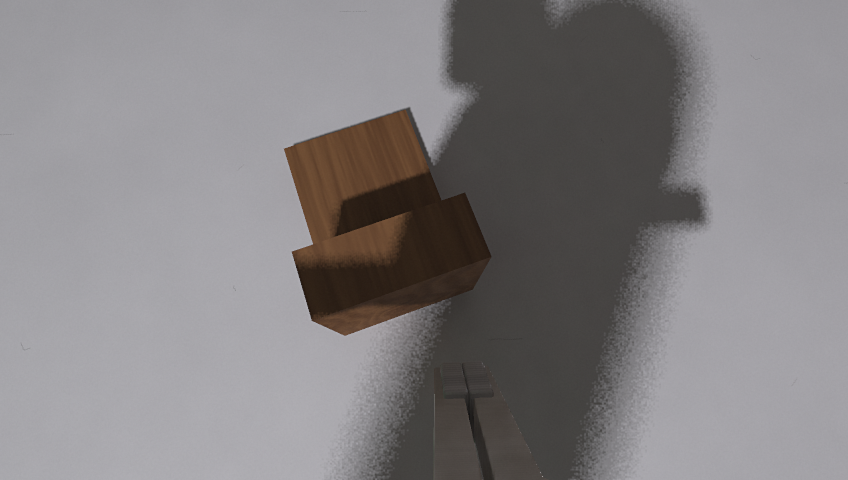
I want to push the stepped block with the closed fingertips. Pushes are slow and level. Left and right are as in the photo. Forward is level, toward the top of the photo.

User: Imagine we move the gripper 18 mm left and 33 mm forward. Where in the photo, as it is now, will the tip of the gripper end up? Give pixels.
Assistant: (399, 265)

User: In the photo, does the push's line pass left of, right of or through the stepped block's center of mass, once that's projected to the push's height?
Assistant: Through it

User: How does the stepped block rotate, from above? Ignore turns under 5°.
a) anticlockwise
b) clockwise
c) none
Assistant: c

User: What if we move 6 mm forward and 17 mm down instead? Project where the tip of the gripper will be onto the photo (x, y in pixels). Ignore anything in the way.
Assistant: (457, 363)

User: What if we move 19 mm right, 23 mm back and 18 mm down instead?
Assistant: (523, 464)
